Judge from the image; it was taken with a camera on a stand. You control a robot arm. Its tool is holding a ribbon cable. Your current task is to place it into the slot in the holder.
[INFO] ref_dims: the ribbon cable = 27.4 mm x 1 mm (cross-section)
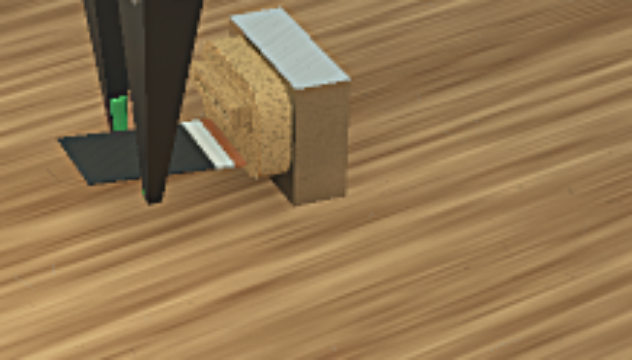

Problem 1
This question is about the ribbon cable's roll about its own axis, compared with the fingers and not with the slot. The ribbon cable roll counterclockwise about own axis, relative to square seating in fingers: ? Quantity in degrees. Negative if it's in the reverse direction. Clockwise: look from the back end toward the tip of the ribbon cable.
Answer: 8
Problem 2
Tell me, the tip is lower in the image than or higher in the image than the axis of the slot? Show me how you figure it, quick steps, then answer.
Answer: Tip at (228, 142), slot at (210, 95)
Gap along the axis ≈ 1.2 mm
Pushed straight in, it lands at (232, 141)
Its miss has a component of 48.9 px down in the image
Scale that way ≈ 3.28 px/mm
Offset = 48.9 / 3.28 = 14.9 mm
So: Lower
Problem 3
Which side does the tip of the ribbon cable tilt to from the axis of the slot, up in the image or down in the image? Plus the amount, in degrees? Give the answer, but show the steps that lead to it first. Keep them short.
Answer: Tip at (228, 142)
50 mm back along its center line: (74, 161)
If it were straight, that would be at (72, 171)
The difference has a component of 10.0 px up in the image
At about 3.4 px/mm, that's 10.0 / 3.4 = 2.9 mm
Its back end leans asin(2.9 / 50) = 3° that way, so its tip points down in the image
So: 3° down
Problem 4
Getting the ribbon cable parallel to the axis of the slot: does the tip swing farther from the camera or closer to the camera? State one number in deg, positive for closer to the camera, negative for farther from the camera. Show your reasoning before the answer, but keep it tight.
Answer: If it were straight, the ribbon cable would be seen about 71° from end-on
It's seen about 67° from end-on
Its back end leans 71 - 67 = 4° closer to the camera, so its tip points farther from the camera
So: 4
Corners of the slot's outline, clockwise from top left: (194, 74), (227, 113), (227, 117), (194, 78)
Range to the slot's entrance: 64.0 cm
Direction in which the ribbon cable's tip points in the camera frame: [0.91, -0.17, 0.39]
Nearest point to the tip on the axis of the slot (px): (207, 96)
